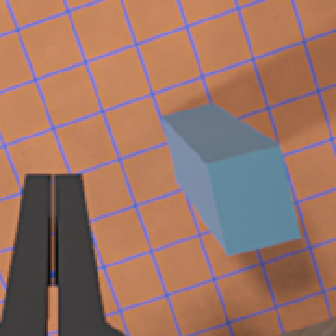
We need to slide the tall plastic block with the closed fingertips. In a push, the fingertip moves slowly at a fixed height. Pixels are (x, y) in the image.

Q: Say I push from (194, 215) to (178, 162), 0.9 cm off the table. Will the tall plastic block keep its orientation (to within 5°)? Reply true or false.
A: false
